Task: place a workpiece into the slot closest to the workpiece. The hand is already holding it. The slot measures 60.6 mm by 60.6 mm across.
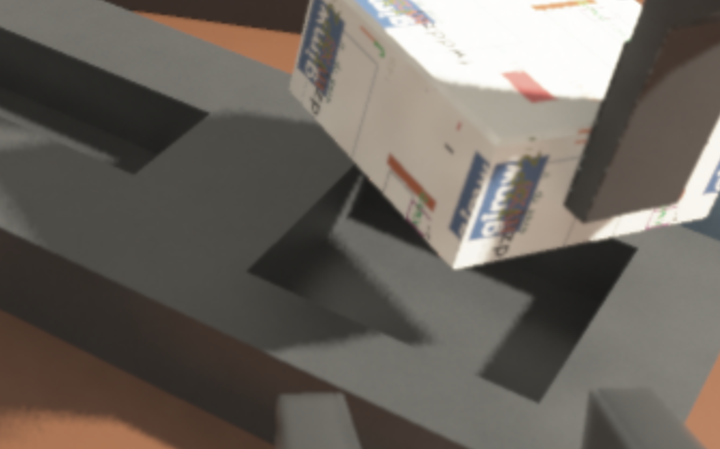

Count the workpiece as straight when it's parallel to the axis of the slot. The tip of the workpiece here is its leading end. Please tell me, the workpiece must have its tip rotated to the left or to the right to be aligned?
To the right.
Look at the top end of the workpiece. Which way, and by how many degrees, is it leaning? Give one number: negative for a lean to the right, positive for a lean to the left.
-2°
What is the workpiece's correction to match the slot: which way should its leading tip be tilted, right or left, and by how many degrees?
Right, 2 degrees
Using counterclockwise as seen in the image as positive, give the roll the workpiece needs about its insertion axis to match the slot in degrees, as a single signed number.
33
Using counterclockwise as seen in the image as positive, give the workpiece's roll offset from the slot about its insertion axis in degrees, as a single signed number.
-33
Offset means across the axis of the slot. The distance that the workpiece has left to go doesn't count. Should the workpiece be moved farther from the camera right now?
No
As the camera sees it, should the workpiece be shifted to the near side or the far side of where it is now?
the near side
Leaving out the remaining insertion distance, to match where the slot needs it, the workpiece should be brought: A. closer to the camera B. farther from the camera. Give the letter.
A
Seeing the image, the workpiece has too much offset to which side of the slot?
The right
